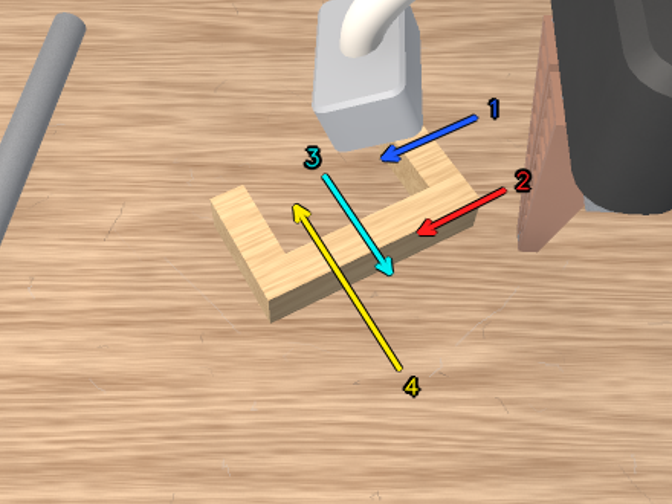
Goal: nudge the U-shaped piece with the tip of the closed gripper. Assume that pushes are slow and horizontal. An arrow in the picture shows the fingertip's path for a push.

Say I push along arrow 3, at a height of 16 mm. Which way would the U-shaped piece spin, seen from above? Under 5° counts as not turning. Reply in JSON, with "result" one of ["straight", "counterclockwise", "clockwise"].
{"result": "straight"}
